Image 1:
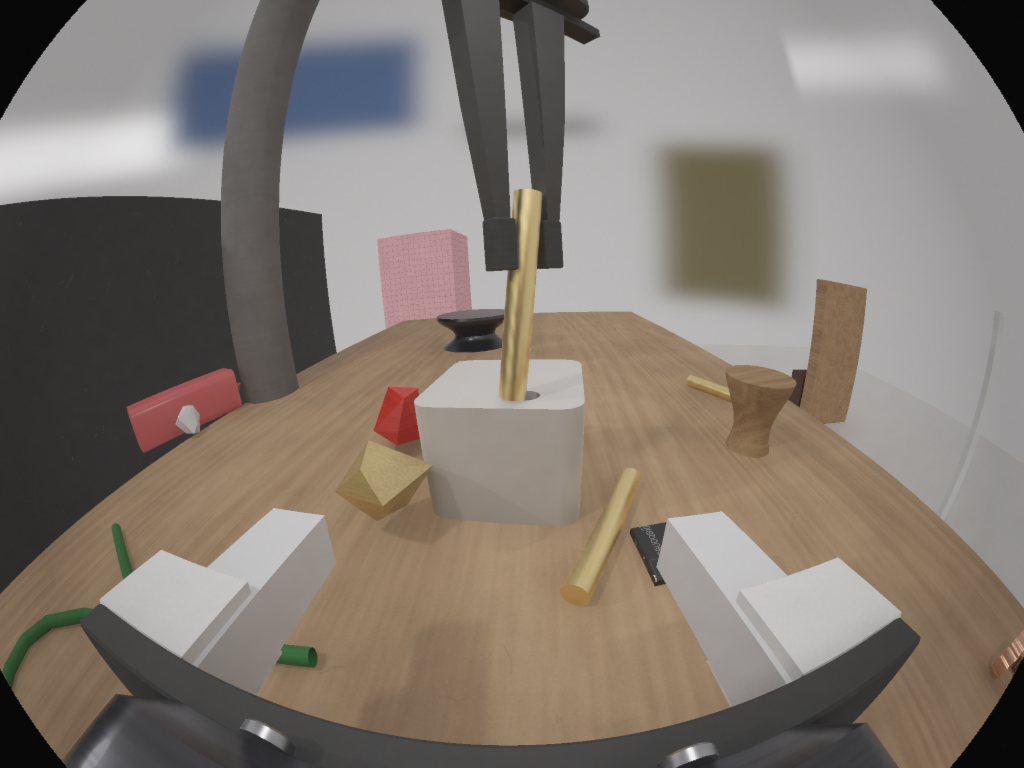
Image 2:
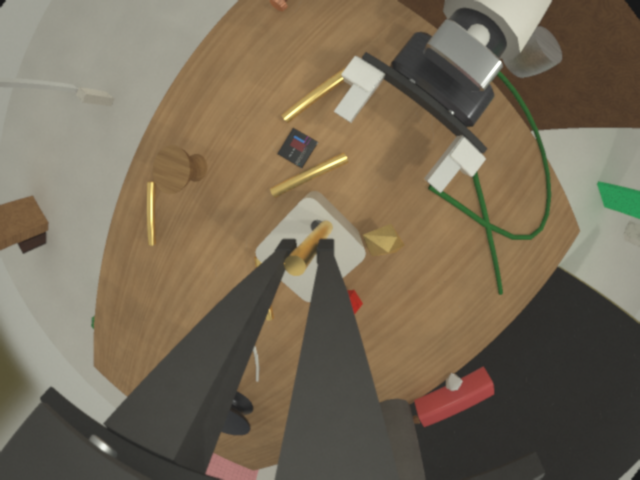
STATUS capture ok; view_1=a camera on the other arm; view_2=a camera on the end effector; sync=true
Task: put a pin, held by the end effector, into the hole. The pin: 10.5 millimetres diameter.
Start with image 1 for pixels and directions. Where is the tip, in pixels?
(512, 397)
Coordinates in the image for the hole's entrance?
(526, 395)
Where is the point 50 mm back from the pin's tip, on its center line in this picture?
(522, 262)
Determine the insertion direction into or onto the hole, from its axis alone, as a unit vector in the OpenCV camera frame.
[0.05, 0.94, 0.34]
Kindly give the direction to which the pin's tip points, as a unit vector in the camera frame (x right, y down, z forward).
[-0.07, 0.96, 0.26]
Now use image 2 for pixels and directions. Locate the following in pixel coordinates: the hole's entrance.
(317, 226)
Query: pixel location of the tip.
(326, 227)
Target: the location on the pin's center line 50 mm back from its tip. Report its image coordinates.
(309, 248)
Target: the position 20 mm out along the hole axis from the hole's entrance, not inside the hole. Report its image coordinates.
(315, 233)
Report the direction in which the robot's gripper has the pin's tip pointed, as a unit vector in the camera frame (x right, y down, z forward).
[0.23, -0.30, 0.93]
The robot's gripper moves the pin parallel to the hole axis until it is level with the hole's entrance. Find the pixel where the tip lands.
(326, 226)
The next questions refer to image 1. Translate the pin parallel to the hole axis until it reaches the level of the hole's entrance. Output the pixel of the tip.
(512, 399)
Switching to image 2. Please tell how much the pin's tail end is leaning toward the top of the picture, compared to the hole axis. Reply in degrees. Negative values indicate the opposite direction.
0
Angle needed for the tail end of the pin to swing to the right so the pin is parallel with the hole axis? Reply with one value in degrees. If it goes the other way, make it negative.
+9
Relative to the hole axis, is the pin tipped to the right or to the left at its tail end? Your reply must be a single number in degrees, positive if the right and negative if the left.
-9
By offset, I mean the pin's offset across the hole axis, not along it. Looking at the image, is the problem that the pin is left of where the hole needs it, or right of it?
It's right of it.
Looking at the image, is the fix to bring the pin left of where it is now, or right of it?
The fix is to bring it left.
